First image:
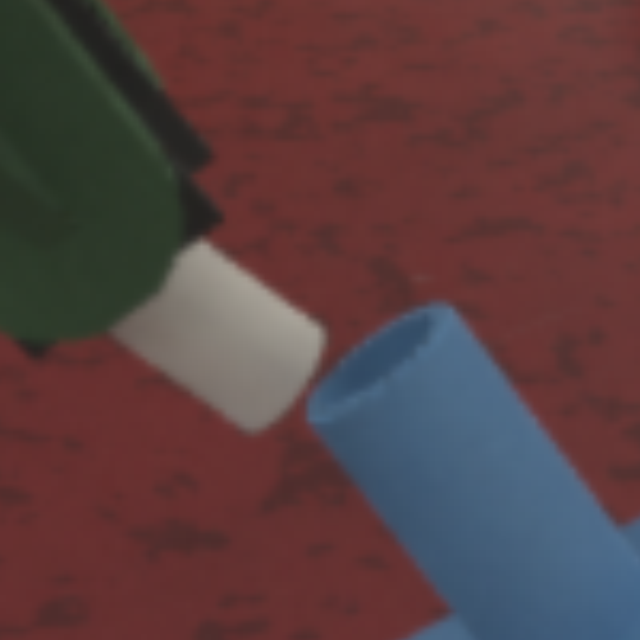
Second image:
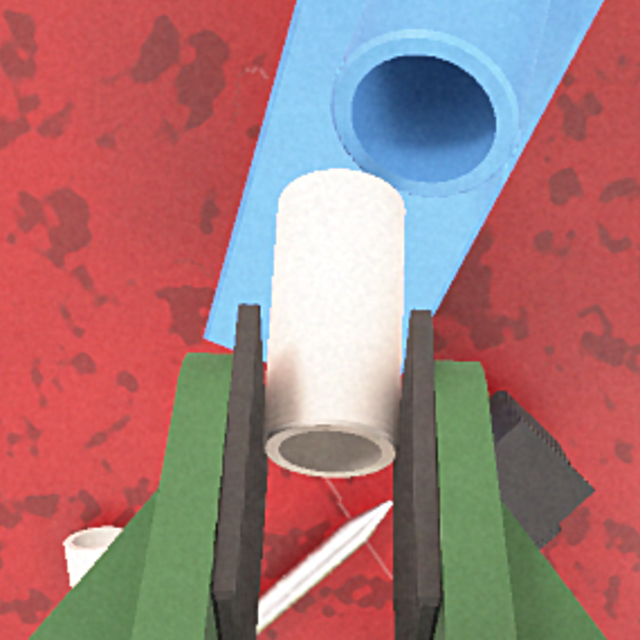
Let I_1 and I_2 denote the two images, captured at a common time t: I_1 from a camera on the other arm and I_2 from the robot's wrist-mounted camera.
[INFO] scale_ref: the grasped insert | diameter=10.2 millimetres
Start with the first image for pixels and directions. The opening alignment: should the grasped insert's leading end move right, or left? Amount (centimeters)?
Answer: Right, 0.69 cm
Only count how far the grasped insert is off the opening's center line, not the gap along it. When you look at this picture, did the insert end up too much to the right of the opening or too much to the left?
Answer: left
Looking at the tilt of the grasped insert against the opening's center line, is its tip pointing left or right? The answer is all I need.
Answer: Right
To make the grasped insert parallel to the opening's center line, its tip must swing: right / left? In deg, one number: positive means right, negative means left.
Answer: -16
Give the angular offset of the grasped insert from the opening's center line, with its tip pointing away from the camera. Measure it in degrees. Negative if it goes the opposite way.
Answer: 8
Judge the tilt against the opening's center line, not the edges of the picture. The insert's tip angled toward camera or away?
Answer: away
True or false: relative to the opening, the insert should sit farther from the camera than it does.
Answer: False
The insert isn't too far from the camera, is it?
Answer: Yes, it is.
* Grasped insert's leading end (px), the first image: (281, 378)
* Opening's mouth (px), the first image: (376, 359)
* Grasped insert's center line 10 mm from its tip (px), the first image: (186, 309)
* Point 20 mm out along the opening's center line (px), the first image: (224, 157)
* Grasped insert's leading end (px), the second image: (341, 210)
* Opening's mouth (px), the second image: (422, 121)
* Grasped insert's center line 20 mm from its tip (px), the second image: (331, 436)
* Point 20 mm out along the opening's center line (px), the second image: (363, 309)
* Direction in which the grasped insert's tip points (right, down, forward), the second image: [0.04, -0.93, 0.36]
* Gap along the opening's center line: 0.16 cm
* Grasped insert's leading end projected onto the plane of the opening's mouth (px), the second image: (346, 196)
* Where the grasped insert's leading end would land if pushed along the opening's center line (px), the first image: (293, 393)
